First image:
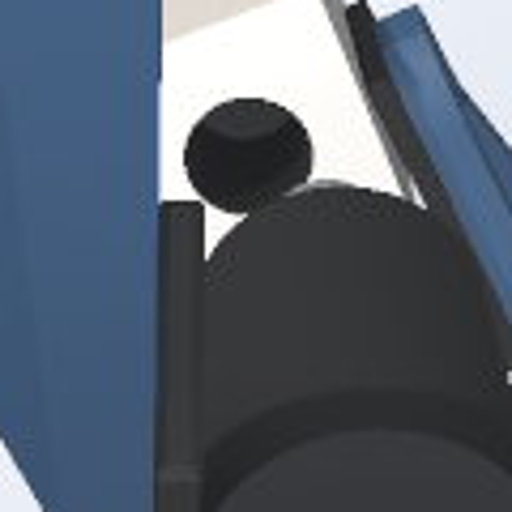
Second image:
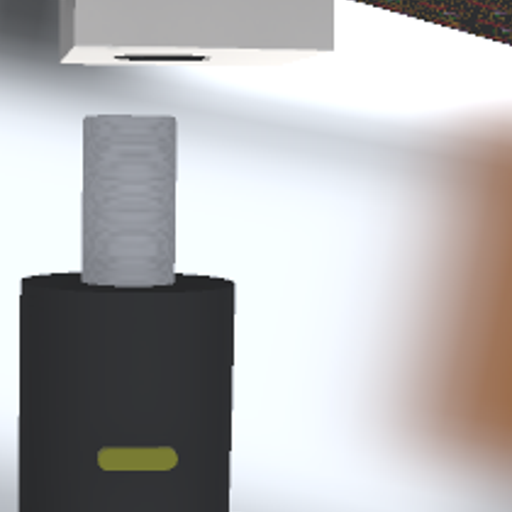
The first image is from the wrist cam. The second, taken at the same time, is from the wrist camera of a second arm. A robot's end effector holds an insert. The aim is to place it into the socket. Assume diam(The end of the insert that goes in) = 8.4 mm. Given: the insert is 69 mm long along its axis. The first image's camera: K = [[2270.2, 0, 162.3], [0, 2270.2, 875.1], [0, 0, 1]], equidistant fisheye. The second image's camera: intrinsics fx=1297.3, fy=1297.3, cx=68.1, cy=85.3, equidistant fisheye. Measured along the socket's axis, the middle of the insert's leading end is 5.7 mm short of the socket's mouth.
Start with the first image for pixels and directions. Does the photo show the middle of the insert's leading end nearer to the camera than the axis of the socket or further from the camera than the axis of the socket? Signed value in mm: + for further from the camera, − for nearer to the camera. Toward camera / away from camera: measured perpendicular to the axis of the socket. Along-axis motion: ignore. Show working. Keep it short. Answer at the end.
The first image: tip at (326,232), socket at (248,157)
The second image: tip at (130,116), socket at (162,58)
Let g be the gap along the axis, d the offset away from the first image's camera, and s the offset to the right in the first image
s ≈ 4.8 mm
In the first image it looks 5.6 mm out along the axis: 0.37 g + 0.93 d - 0.04 s = 5.6
In the second image it looks 5.2 mm out along the axis: 1.0 g - 0.07 d - 0.03 s = 5.2
Solving: g = 5.6 mm, d = 4.0 mm
So: 4.0

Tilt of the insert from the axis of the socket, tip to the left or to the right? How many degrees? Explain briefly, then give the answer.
Tip at (326,232)
30 mm back along its center line: (354,438)
If it were straight, that would be at (354,437)
The difference has a component of 0.5 px to the right
At about 17.19 px/mm, that's 0.5 / 17.19 = 0.0 mm
Its back end leans asin(0.0 / 30) = 0° that way
So: 0 degrees
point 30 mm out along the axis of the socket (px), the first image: (261,342)
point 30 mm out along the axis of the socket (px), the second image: (157,375)
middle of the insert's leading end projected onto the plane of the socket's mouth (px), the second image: (130,53)
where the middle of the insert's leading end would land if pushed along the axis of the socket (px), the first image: (321,201)
